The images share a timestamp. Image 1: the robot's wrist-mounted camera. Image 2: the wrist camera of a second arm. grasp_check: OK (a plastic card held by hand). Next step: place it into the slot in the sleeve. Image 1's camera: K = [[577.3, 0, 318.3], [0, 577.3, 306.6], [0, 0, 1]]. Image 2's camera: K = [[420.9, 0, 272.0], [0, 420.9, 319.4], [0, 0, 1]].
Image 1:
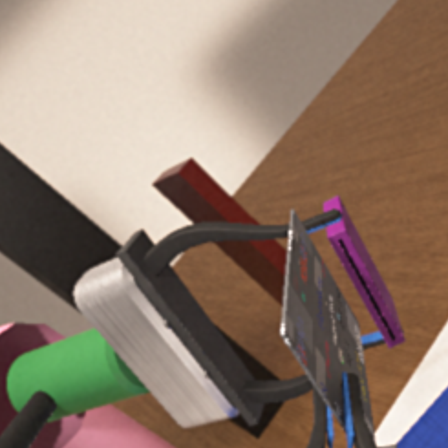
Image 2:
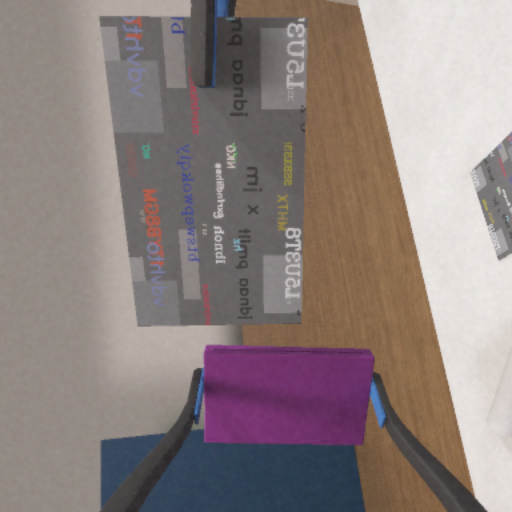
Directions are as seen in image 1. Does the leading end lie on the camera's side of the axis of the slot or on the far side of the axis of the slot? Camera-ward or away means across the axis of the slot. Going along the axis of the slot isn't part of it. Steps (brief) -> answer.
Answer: Image 1: leading end at [326, 268], slot at [368, 292]
Image 2: leading end at [220, 324], slot at [289, 350]
Let g be the gap along the axis, d the offset away from image 1's camera, and s the offset to the right in image 1
s ≈ -14.7 mm
In image 1 it looks -12.5 mm out along the axis: 0.51 g + 0.86 d + 0.05 s = -12.5
In image 2 it looks 7.1 mm out along the axis: 0.91 g - 0.08 d + 0.4 s = 7.1
Solving: g = 12.4 mm, d = -21.0 mm
Answer: camera's side

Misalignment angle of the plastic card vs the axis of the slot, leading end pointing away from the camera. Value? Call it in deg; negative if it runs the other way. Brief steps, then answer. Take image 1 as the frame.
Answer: If it were straight, the plastic card would be seen about 27° from end-on
It's seen about 25° from end-on
Its rear end leans 27 - 25 = 2° towards the camera, so its leading end points away from the camera
Answer: 2

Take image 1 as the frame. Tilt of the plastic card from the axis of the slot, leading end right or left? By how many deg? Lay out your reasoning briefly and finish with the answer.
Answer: Leading end at [326, 268]
50 mm back along its center line: [330, 338]
If it were straight, that would be at [335, 343]
The difference has a component of 3.4 px left
At about 3.26 px/mm, that's 3.4 / 3.26 = 1.0 mm
Its rear end leans asin(1.0 / 50) = 1° that way, so its leading end points right
Answer: 1° right

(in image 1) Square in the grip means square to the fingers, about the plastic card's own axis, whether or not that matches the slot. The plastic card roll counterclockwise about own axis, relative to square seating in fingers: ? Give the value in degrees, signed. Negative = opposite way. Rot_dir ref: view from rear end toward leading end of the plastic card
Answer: 30
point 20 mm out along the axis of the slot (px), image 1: [374, 318]
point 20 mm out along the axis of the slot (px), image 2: [292, 297]
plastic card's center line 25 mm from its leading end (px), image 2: [216, 249]
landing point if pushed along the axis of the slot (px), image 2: [220, 358]
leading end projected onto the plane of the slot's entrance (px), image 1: [325, 254]

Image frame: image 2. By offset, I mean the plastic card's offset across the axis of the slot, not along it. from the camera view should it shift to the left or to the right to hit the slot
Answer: to the right

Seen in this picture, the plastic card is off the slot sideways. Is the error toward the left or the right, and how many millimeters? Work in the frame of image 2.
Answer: Toward the left, 24.2 mm
